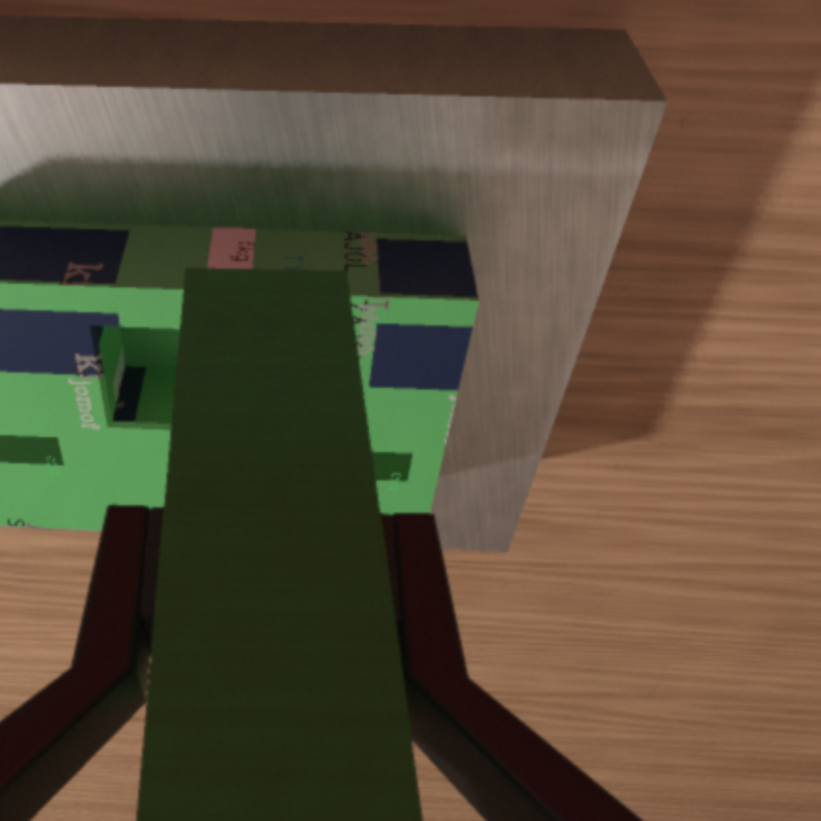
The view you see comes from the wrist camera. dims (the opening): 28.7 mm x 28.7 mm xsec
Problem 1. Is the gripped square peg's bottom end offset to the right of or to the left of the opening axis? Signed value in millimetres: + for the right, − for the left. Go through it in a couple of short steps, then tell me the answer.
Tip at (263, 330), opening at (170, 382)
Gap along the axis ≈ 16.0 mm
Pushed straight in, it lands at (267, 273)
Its miss has a component of 81.5 px to the right
Scale that way ≈ 5.02 px/mm
Offset = 81.5 / 5.02 = 16.2 mm
=> 16.2

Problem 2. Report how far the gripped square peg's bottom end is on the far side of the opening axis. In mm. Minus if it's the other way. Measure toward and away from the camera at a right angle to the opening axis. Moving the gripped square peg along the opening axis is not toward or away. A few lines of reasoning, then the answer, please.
Tip at (263, 330), opening at (170, 382)
Gap along the axis ≈ 16.0 mm
Pushed straight in, it lands at (267, 273)
Its miss has a component of 120.0 px nearer to the camera
Scale that way ≈ 3.71 px/mm
Offset = 120.0 / 3.71 = 32.3 mm
=> -32.3

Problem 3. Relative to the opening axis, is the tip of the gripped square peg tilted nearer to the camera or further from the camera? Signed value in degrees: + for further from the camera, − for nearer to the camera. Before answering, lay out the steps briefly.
If it were straight, the gripped square peg would be seen about 42° from end-on
It's seen about 40° from end-on
Its rear end leans 42 - 40 = 2° nearer to the camera, so its tip points further from the camera
=> 2

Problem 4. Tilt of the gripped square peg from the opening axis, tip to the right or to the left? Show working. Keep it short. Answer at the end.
Tip at (263, 330)
50 mm back along its center line: (268, 576)
If it were straight, that would be at (244, 581)
The difference has a component of 22.1 px to the right
At about 7.54 px/mm, that's 22.1 / 7.54 = 2.9 mm
Its rear end leans asin(2.9 / 50) = 3° that way, so its tip points to the left
=> Left
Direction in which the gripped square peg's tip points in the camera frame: [0.00, -0.68, 0.74]
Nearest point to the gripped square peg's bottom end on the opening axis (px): (160, 439)
